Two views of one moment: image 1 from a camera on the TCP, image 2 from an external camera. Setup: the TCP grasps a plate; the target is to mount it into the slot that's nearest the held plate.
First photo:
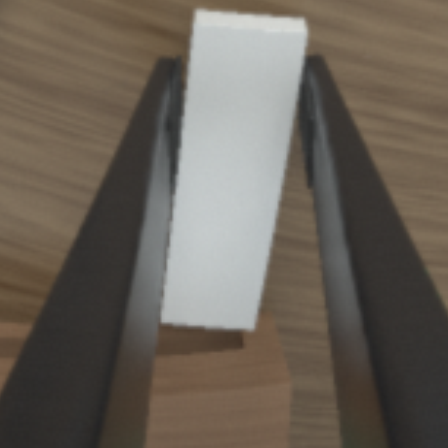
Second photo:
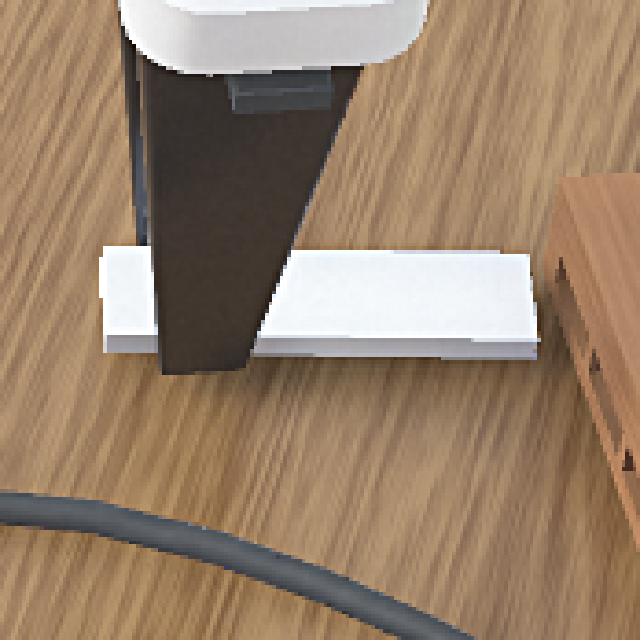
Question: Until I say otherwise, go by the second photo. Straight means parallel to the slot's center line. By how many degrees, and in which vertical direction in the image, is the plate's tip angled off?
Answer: 5° down

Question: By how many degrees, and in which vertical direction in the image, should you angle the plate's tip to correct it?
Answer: 5° up

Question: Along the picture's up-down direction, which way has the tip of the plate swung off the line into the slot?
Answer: Downward

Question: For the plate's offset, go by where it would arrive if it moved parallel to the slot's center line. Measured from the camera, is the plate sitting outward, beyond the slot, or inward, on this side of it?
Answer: Outward

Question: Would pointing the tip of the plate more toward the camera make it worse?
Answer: Yes
